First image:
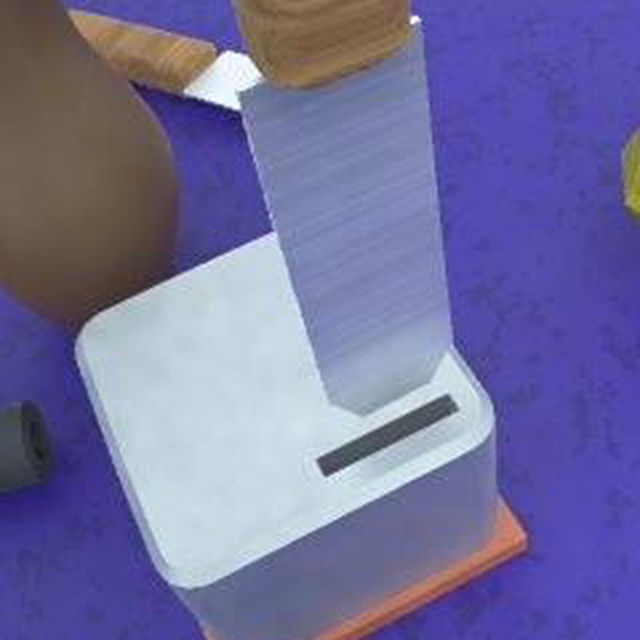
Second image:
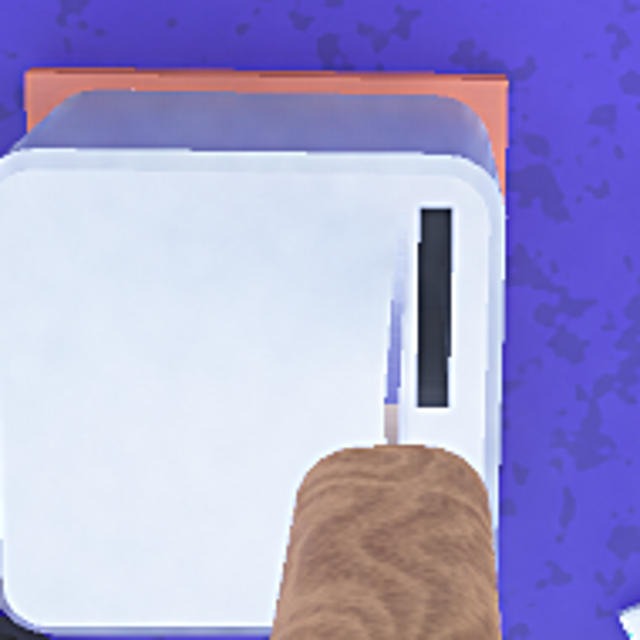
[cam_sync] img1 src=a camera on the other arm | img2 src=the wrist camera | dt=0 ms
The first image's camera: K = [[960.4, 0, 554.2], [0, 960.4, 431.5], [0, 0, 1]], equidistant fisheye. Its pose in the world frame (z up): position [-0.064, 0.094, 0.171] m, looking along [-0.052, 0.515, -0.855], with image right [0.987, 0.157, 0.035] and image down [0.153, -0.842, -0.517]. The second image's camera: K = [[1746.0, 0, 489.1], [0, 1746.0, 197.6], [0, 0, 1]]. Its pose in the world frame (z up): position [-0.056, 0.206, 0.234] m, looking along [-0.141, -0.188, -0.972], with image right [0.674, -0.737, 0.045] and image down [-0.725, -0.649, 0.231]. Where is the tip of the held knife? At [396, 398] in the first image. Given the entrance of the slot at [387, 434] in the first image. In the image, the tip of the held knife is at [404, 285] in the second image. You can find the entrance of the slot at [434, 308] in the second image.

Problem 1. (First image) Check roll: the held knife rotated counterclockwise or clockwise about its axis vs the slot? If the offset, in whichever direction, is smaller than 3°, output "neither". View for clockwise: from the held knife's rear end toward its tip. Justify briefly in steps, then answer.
Across its tip, its midline runs from [362, 416] to [429, 381]
Matched to the slot, that would run from [362, 415] to [430, 382]
So it's rolled about 1° counterclockwise
Answer: neither

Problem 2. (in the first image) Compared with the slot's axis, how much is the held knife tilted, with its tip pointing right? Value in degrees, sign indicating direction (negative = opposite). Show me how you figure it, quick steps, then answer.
Tip at [396, 398]
50 mm back along its center line: [347, 154]
If it were straight, that would be at [353, 155]
The difference has a component of 6.0 px left
At about 8.9 px/mm, that's 6.0 / 8.9 = 0.7 mm
Its rear end leans asin(0.7 / 50) = 1° that way, so its tip points right
Answer: 1

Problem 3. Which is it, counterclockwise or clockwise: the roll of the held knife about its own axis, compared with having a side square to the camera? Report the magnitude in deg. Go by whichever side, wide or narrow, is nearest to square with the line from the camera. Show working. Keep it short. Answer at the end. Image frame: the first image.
Across its tip, its midline runs from [362, 416] to [429, 381]
Square to the camera, that would run from [359, 406] to [433, 390]
So it's rolled about 18° counterclockwise
Answer: counterclockwise, 18°

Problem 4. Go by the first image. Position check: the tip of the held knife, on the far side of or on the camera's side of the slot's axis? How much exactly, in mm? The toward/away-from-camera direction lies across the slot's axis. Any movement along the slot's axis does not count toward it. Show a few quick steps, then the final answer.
The first image: tip at [396, 398], slot at [387, 434]
The second image: tip at [404, 285], slot at [434, 308]
Let g be the gap along the axis, d the offset away from the first image's camera, and s the offset to the right in the first image
s ≈ 2.4 mm
In the first image it looks 5.1 mm out along the axis: 0.53 g + 0.85 d - 0.01 s = 5.1
In the second image it looks -3.1 mm across the axis (right is positive): -0.93 d + 0.36 s = -3.1
Solving: g = 2.8 mm, d = 4.3 mm
Answer: far side, 4.3 mm

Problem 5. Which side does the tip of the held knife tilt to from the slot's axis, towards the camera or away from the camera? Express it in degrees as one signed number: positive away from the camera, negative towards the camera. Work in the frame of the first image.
0

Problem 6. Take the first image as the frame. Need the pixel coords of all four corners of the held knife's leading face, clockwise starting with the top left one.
[362, 414], [428, 380], [430, 382], [363, 417]

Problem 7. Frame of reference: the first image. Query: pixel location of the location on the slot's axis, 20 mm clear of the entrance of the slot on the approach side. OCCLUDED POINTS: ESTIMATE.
[371, 358]

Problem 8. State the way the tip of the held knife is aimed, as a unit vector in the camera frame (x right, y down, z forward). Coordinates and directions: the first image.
[-0.02, 0.52, 0.85]

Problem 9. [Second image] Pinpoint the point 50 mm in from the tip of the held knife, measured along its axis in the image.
[396, 460]

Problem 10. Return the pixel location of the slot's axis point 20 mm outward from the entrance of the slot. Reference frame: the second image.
[437, 366]

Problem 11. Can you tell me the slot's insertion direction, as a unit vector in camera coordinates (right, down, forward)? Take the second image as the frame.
[-0.05, -0.23, 0.97]

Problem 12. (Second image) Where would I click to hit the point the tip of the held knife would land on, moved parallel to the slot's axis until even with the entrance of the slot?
[405, 278]

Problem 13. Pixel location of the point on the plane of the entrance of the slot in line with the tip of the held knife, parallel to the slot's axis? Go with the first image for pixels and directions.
[398, 408]
